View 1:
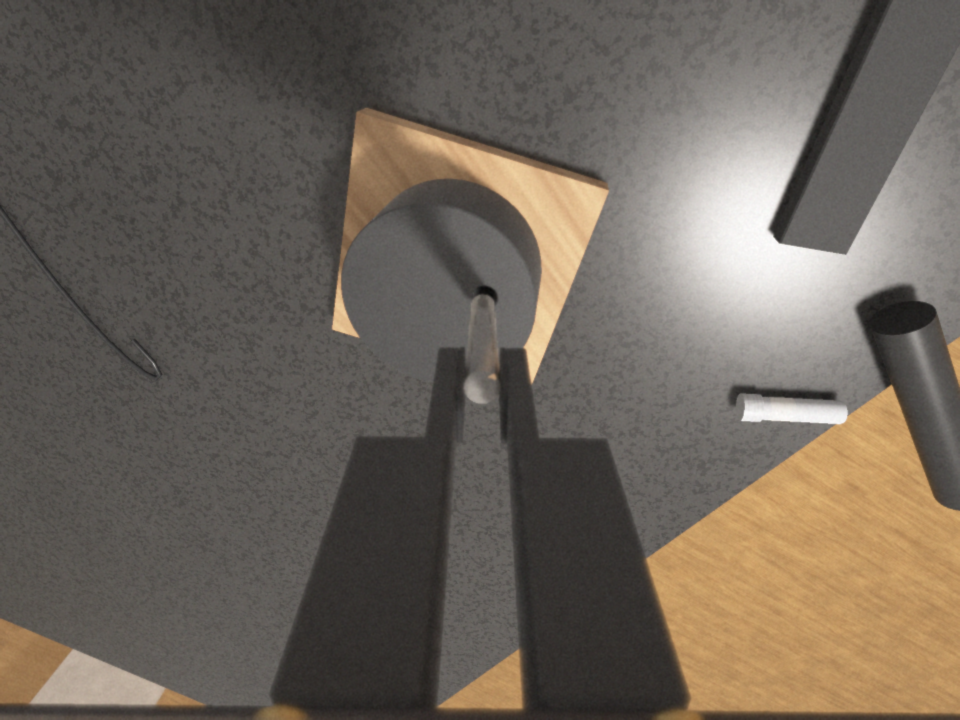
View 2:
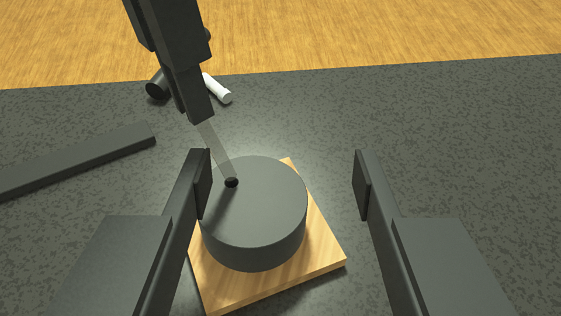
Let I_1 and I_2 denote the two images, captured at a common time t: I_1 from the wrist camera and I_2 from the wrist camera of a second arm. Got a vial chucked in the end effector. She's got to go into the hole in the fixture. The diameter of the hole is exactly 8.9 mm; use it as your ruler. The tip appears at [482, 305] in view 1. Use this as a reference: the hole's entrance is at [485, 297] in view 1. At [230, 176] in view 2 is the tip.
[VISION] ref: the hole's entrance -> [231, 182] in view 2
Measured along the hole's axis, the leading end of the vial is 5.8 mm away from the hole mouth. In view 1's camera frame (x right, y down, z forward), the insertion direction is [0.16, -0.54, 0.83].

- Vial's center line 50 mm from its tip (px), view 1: [482, 360]
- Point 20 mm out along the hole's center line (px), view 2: [228, 162]
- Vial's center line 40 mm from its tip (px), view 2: [208, 134]
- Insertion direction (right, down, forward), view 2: [-0.01, 0.66, 0.76]
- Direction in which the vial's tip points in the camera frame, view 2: [0.23, 0.64, 0.73]
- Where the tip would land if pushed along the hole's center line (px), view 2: [231, 182]
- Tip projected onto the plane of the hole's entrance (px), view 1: [485, 298]
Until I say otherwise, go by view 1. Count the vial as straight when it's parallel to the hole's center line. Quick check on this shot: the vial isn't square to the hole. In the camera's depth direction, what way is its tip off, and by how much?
Away from the camera, 13°
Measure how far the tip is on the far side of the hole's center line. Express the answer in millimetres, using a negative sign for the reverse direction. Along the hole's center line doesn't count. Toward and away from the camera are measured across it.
0.2
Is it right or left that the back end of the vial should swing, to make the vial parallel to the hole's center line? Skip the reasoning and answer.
Left
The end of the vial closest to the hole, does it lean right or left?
It leans left.
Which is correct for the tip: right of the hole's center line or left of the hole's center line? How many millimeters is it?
Right, 0.2 mm
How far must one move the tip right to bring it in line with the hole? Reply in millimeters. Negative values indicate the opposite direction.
-0.2
